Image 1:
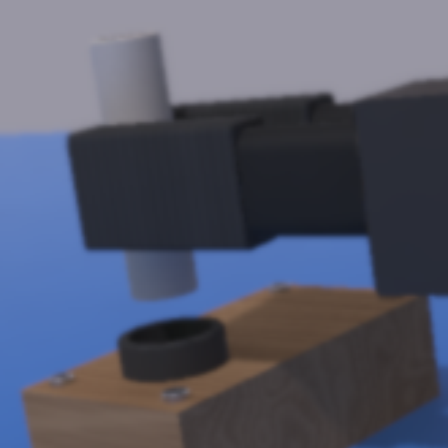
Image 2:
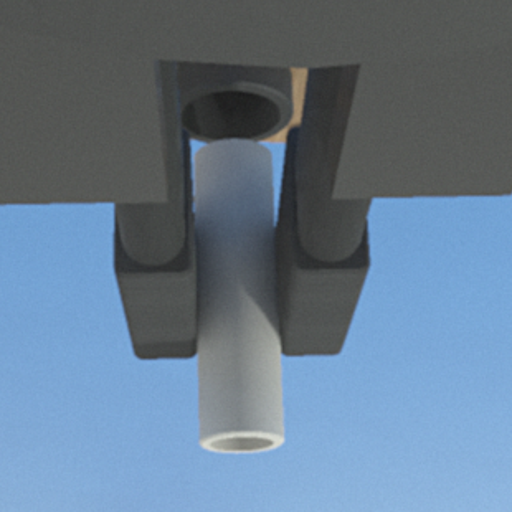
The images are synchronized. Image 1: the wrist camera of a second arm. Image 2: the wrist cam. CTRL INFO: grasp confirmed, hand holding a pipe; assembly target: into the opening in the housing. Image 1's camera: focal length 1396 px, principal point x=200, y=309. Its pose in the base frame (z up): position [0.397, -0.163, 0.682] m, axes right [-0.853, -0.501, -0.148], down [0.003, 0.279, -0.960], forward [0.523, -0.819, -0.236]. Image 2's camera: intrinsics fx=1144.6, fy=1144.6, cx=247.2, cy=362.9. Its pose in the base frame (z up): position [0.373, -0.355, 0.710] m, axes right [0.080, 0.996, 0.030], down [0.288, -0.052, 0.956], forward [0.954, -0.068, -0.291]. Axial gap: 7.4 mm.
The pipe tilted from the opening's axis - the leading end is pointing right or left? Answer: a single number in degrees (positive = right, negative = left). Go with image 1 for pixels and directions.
0

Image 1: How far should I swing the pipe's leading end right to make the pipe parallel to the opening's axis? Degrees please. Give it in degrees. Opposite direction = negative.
0
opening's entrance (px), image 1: x=170, y=330
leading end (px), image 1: x=165, y=292
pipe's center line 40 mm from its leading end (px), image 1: x=129, y=71
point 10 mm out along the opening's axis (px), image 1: x=161, y=278
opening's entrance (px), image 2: x=230, y=116
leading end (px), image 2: x=233, y=158
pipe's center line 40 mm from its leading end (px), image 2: x=240, y=403
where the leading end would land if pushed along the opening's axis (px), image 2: x=231, y=115
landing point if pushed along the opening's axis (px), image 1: x=171, y=331
